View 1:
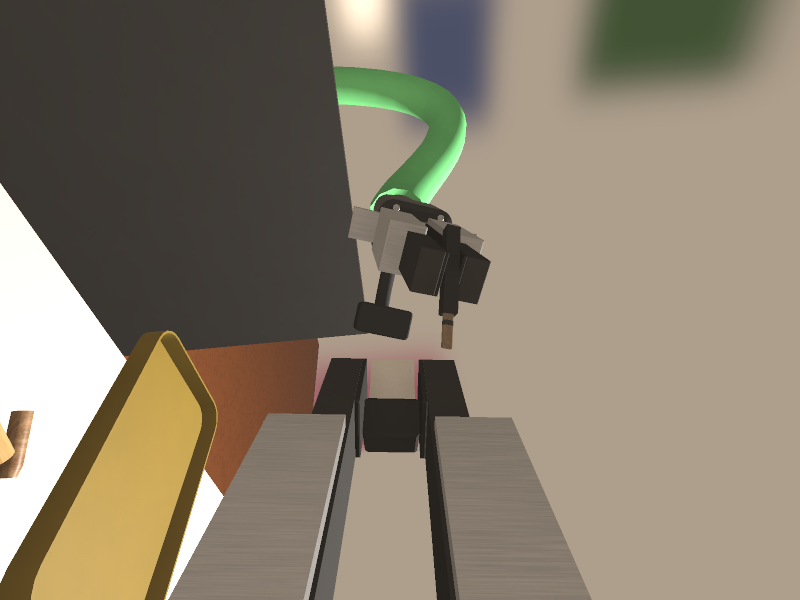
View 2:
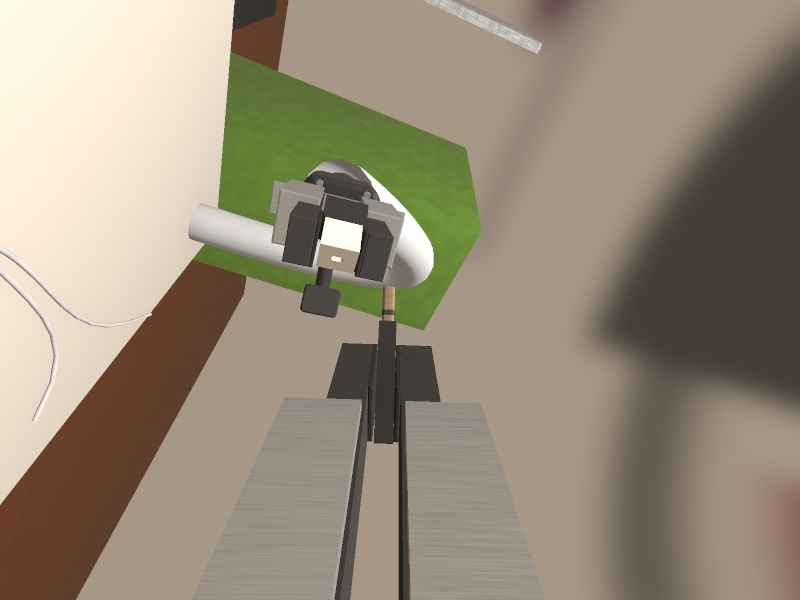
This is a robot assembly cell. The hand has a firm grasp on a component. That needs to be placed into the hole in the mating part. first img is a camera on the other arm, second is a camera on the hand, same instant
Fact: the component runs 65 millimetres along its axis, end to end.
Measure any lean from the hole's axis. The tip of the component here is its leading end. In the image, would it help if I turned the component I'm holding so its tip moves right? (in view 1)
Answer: Yes
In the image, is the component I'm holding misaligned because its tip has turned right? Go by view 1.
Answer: No
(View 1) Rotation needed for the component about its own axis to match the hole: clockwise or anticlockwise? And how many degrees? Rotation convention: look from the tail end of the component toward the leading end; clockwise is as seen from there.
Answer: Hard to tell from this view: somewhere between 18 degrees clockwise and 11 degrees anticlockwise. A closer look or another angle would help.
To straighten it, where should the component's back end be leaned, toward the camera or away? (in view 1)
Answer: It should be leaned away from the camera.
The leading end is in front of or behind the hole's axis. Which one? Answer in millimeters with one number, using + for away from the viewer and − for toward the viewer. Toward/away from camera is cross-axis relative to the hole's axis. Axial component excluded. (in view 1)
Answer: 4.5
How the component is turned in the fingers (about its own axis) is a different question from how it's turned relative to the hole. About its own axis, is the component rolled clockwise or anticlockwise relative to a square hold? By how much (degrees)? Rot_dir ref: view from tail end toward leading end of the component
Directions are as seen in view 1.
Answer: Unclear from this view: somewhere between 24 degrees clockwise and 6 degrees anticlockwise. A closer look or another angle would help.
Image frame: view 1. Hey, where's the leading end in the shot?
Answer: (446, 347)
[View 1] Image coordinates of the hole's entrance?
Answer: (393, 368)
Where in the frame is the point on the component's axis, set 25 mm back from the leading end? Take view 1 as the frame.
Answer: (448, 297)
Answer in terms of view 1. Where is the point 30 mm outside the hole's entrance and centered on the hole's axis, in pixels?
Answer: (394, 312)
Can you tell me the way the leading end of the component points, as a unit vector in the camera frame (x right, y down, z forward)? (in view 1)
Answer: [-0.09, 0.90, -0.42]
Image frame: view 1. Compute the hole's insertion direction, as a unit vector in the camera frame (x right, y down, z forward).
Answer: [-0.01, 0.77, -0.64]
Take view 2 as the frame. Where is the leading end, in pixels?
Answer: (389, 287)
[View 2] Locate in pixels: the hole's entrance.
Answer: (337, 259)
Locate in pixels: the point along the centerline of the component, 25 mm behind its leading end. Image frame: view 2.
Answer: (387, 342)
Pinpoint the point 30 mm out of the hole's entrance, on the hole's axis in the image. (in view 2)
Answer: (329, 313)
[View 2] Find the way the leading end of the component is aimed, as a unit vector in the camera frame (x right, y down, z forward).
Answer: [0.02, -0.92, 0.38]
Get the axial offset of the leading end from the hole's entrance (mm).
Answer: 12.8
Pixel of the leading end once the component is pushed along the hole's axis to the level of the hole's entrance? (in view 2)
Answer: (390, 266)
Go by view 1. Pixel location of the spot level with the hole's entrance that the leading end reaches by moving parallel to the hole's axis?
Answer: (448, 373)
